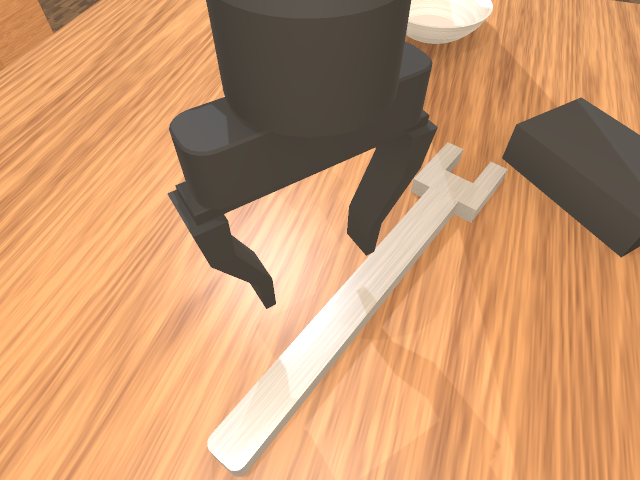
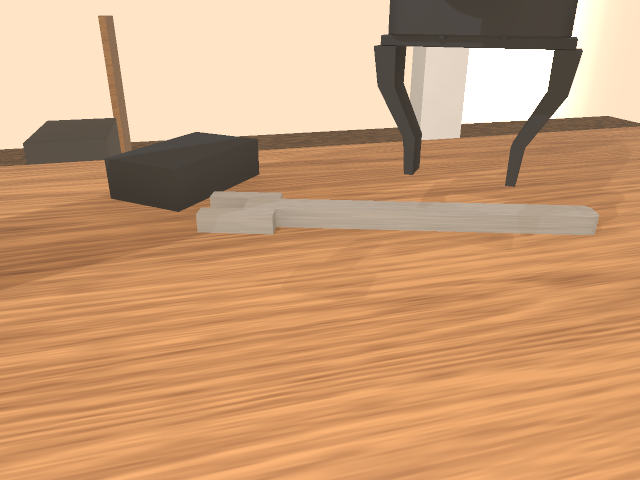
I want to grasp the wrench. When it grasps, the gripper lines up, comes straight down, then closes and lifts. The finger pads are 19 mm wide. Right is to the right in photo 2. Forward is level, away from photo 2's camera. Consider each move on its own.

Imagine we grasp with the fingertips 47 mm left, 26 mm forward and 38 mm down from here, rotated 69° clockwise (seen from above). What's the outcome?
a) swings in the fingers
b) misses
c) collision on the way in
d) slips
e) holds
e

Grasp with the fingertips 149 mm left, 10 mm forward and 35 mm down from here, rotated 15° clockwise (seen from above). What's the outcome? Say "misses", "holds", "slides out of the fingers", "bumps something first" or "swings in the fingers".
swings in the fingers

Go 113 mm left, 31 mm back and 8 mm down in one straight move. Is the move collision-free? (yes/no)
yes

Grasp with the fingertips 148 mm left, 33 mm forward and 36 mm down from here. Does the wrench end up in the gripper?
No.

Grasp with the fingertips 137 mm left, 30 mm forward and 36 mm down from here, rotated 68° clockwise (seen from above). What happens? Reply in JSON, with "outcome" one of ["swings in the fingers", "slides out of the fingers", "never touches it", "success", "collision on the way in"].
{"outcome": "swings in the fingers"}

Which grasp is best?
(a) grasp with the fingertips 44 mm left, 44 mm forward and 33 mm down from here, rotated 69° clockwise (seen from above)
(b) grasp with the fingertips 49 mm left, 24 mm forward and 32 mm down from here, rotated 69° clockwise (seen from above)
(b)

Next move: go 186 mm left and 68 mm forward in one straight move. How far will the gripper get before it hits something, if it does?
All the way
